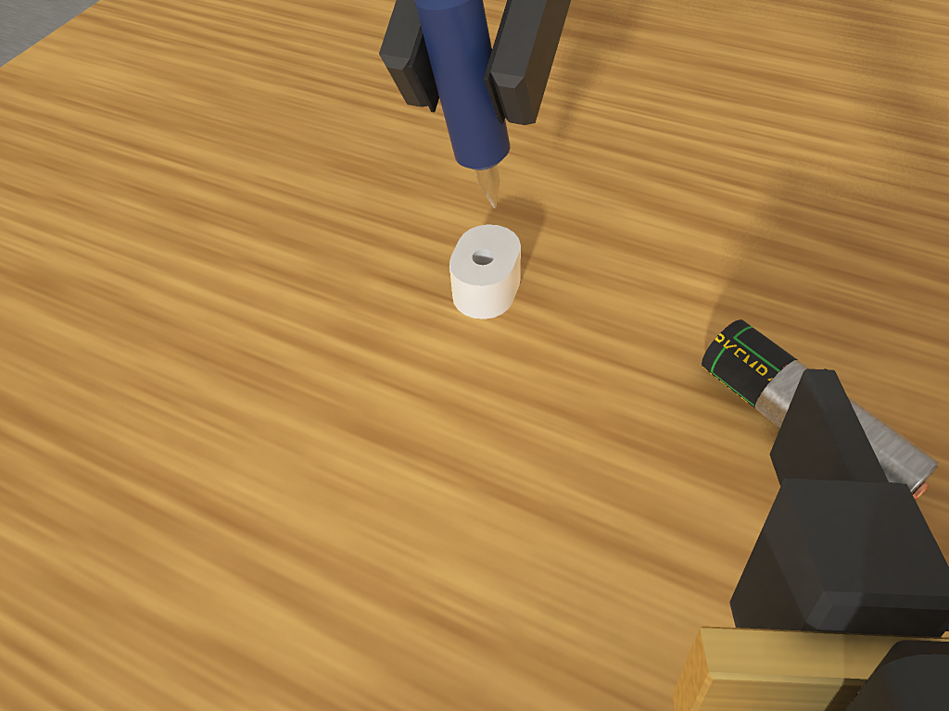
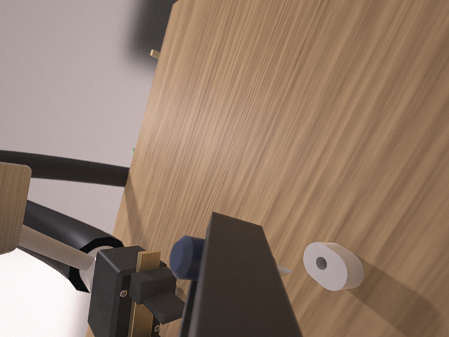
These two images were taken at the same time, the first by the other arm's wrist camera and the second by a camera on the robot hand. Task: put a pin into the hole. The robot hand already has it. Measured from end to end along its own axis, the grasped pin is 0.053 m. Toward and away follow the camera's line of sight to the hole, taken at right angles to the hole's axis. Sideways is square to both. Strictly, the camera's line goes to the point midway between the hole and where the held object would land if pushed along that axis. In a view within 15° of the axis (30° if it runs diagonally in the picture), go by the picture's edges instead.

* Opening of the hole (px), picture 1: (483, 257)
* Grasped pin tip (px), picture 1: (494, 207)
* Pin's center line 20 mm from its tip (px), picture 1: (478, 134)
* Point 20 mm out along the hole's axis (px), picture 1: (480, 195)
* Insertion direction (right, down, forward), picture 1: [0.04, 0.61, 0.79]
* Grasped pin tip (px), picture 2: (291, 272)
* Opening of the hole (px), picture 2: (321, 263)
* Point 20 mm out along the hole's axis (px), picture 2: (289, 264)
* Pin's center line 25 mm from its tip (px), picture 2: (245, 265)
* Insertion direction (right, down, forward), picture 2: [0.84, 0.18, 0.51]
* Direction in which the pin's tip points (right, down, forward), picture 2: [0.79, 0.32, 0.52]
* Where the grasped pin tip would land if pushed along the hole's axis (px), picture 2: (318, 270)
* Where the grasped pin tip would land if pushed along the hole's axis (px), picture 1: (496, 260)

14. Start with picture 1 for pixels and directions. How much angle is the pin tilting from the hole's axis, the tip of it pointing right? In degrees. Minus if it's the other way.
8.6

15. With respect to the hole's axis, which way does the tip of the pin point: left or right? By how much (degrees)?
8.6 degrees right

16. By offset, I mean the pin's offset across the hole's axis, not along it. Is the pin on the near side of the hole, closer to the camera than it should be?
Yes

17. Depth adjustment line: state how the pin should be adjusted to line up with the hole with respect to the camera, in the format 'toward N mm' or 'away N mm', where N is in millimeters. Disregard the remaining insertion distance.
away 1.2 mm

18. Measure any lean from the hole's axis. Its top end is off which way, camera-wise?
Away from the camera.

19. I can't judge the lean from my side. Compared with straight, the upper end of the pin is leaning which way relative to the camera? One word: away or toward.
away
